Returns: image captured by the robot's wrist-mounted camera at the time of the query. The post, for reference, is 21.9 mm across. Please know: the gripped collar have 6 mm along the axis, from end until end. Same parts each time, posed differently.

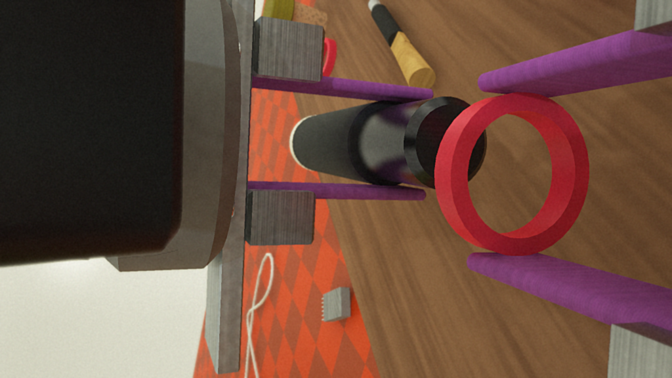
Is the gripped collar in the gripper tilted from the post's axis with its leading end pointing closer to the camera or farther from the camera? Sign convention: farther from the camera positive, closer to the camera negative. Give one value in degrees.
0
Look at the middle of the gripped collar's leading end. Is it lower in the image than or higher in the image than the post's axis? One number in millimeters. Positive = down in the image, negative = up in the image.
5.7
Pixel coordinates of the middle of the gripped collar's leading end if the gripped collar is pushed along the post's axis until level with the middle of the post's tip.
x=451, y=168

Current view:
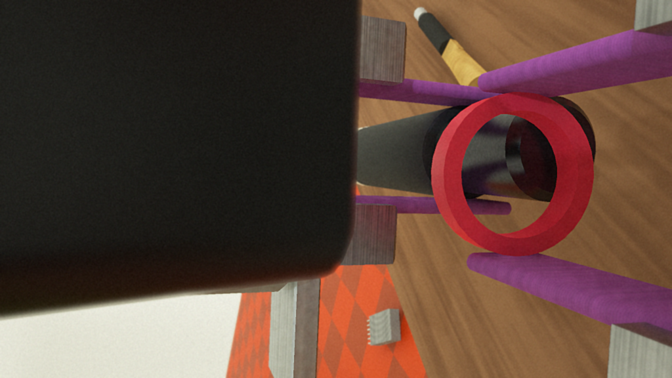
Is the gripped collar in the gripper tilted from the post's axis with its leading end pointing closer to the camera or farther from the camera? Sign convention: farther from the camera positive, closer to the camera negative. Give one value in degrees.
4
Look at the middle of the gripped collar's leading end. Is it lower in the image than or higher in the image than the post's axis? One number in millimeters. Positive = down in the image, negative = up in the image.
5.0
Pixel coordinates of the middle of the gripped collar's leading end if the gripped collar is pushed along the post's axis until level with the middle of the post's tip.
x=499, y=174

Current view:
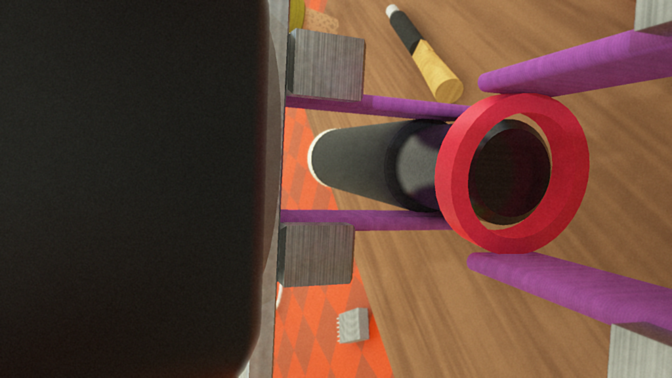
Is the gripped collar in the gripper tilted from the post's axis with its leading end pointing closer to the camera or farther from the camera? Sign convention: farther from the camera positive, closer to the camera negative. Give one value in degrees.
-1
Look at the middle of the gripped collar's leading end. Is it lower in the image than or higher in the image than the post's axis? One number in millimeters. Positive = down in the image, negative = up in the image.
-0.1
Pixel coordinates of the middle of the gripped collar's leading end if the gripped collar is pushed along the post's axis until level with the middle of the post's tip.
x=493, y=171

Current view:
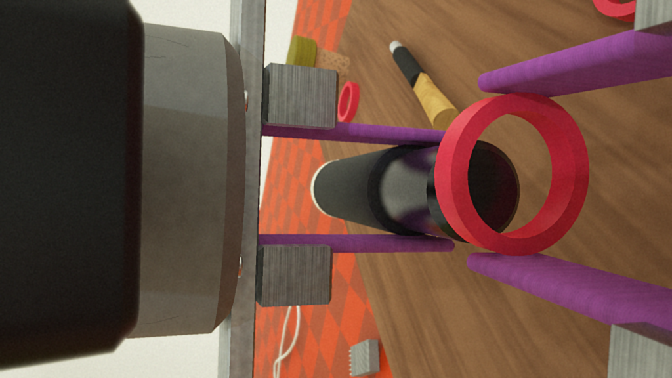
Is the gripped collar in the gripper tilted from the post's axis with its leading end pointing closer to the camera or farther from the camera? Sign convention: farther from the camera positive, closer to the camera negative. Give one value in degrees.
-3
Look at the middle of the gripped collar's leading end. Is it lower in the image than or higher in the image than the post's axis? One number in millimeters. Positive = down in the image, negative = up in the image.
-3.5
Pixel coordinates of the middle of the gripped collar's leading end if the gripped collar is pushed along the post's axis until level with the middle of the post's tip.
x=482, y=174

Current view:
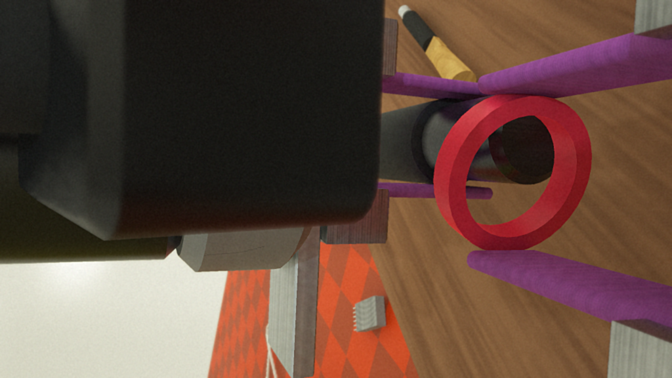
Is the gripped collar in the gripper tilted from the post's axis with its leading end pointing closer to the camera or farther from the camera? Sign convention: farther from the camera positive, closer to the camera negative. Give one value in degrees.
1
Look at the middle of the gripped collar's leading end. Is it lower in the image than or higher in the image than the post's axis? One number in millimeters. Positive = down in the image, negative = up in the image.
6.7
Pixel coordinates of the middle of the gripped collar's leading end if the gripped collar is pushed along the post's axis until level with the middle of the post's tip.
x=471, y=168

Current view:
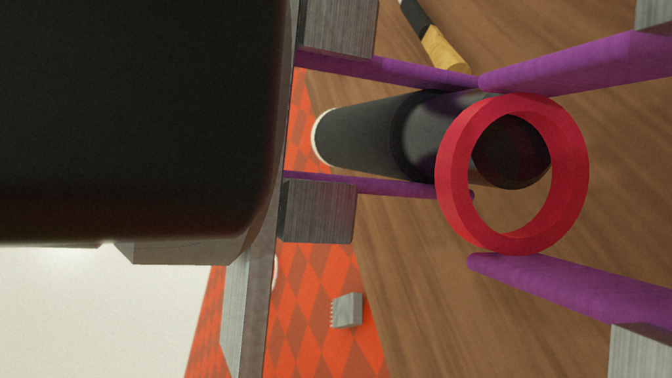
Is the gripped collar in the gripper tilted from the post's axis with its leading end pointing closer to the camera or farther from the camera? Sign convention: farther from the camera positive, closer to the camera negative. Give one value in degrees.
0
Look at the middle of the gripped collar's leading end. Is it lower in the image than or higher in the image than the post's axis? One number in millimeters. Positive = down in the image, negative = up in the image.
7.5
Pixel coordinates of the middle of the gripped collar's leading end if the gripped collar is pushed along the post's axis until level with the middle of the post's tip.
x=495, y=173

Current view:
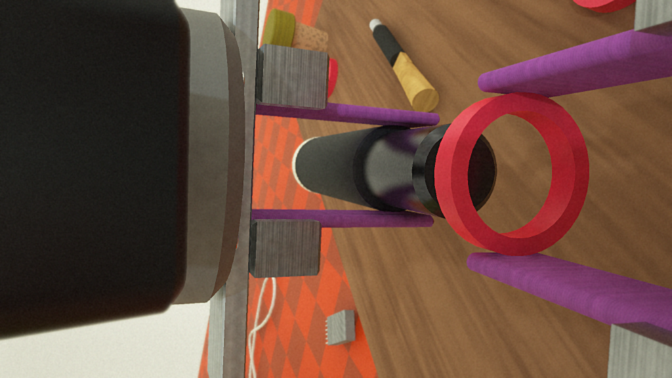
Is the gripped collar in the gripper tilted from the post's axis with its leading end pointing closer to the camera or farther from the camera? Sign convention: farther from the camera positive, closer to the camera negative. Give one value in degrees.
0
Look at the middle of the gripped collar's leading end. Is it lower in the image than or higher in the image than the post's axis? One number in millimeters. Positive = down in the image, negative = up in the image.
0.0
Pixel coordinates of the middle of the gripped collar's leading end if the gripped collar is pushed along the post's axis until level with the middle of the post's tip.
x=460, y=171

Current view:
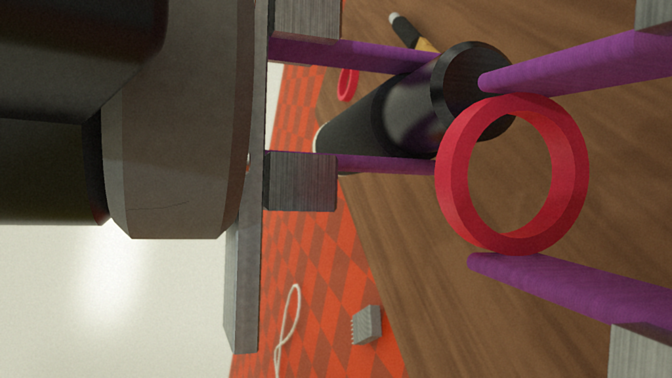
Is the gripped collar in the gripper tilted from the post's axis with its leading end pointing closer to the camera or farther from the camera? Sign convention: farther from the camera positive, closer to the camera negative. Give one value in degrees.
-2
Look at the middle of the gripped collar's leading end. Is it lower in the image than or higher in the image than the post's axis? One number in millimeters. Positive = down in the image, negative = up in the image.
17.6
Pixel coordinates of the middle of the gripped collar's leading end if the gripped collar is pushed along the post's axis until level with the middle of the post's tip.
x=478, y=176
